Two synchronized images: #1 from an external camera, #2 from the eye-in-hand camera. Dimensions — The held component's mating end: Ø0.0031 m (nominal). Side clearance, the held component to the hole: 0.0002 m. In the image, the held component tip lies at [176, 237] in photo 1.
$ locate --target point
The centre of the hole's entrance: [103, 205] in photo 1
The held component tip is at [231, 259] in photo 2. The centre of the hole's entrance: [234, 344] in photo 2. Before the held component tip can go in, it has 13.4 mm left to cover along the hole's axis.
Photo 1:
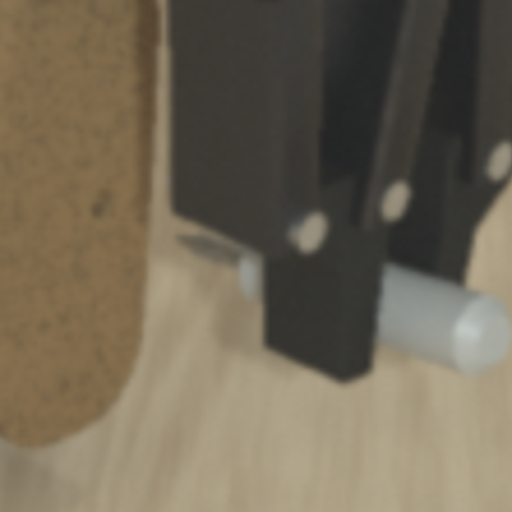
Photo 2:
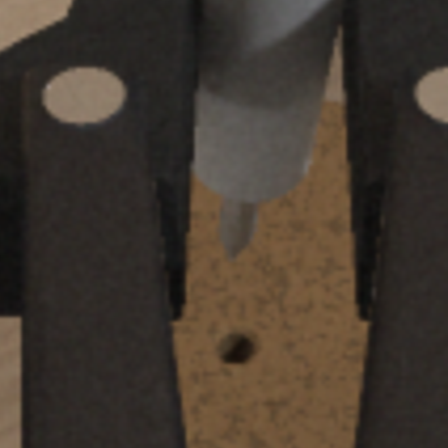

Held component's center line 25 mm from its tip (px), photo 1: [310, 280]
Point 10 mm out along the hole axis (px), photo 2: [232, 282]

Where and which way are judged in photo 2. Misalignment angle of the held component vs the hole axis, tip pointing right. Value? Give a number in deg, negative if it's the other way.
-5

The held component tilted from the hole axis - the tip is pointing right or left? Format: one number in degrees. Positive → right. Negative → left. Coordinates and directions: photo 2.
-5
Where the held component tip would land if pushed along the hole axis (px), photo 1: [103, 205]
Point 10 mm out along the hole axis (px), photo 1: [157, 229]
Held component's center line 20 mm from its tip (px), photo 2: [252, 129]

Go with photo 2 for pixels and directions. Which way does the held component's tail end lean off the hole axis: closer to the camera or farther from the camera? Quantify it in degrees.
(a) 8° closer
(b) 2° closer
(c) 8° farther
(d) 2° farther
a

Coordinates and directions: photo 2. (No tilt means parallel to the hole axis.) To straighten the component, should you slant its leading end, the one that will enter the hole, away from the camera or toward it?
toward
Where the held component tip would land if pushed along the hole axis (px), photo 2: [234, 344]

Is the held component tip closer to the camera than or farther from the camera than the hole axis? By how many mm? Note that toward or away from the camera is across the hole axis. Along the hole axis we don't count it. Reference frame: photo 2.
0 mm

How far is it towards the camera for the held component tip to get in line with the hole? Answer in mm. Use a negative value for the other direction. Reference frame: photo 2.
0

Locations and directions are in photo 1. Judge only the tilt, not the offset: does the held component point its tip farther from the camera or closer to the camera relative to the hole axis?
Farther
